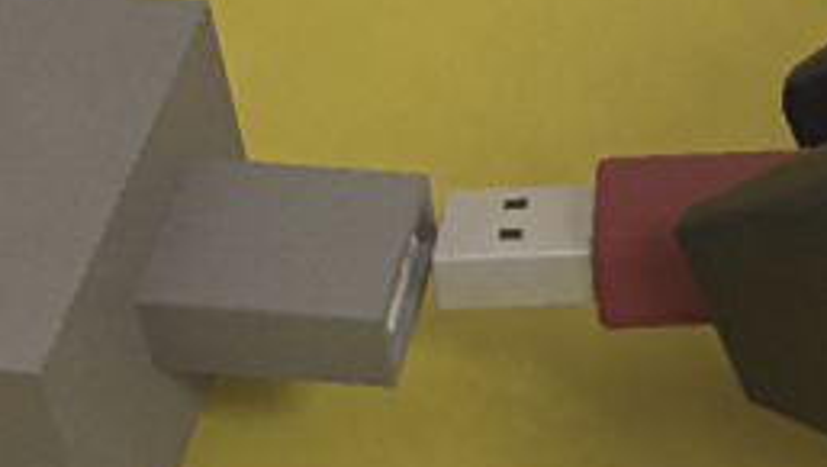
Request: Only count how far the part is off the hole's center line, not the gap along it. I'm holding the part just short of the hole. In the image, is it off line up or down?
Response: up
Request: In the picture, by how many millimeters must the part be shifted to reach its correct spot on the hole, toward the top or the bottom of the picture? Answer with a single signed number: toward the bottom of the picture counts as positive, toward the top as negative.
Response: +2.4 mm
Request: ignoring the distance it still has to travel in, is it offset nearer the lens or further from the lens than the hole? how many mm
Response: further from the lens, 4.2 mm
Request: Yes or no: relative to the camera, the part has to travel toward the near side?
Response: Yes
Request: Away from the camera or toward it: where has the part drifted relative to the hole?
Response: Away from it
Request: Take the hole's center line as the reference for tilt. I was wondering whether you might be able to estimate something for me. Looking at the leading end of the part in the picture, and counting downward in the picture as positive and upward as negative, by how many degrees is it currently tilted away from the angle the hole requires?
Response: +7°
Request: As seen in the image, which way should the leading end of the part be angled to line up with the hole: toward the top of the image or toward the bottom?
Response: top
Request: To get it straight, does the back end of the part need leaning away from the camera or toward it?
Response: Toward the camera
